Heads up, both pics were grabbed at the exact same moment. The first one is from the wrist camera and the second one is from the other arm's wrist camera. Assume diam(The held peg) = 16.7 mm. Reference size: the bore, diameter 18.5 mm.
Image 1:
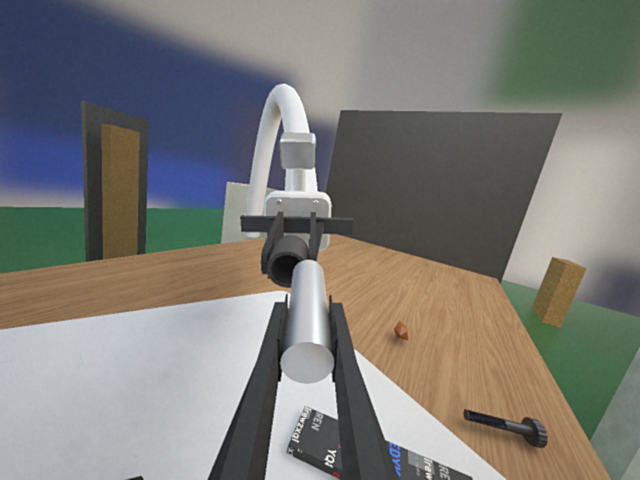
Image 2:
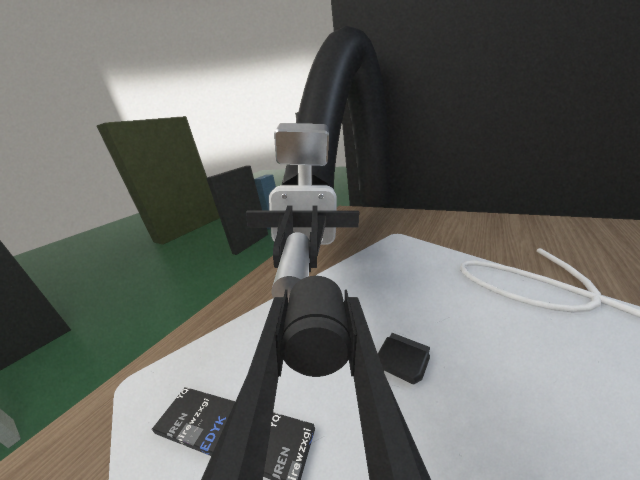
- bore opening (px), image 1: (287, 270)
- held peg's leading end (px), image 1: (308, 274)
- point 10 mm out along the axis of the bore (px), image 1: (285, 278)
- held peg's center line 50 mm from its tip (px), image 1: (307, 337)
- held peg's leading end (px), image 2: (289, 292)
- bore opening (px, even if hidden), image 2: (316, 298)
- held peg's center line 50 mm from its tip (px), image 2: (296, 250)
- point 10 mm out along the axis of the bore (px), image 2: (316, 286)
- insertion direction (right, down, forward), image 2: [0.00, 0.34, -0.94]
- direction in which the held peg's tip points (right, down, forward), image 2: [0.01, 0.34, -0.94]
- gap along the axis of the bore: 4.8 mm
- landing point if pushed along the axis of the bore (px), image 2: (288, 298)
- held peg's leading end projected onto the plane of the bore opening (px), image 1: (308, 270)

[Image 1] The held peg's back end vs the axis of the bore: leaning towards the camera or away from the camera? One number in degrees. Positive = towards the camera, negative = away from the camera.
0

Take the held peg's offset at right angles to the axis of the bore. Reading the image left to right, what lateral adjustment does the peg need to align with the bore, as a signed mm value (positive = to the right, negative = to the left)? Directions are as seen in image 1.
-11.9 mm

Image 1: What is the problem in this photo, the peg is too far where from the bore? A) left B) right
B
